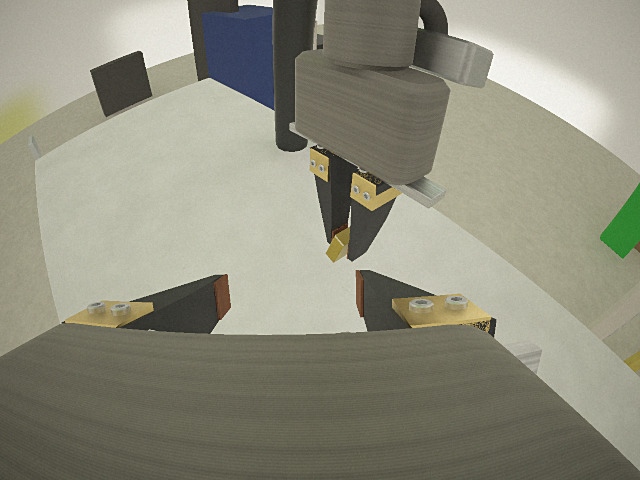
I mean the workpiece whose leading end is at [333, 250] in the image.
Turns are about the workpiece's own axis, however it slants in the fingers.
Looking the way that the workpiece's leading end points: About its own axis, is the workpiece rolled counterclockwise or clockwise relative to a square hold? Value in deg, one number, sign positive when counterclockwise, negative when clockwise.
18.6
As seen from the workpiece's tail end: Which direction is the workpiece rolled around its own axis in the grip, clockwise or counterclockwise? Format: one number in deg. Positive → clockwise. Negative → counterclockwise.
-18.6
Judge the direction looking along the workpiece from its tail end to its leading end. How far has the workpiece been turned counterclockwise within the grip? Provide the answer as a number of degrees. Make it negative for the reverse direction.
18.6
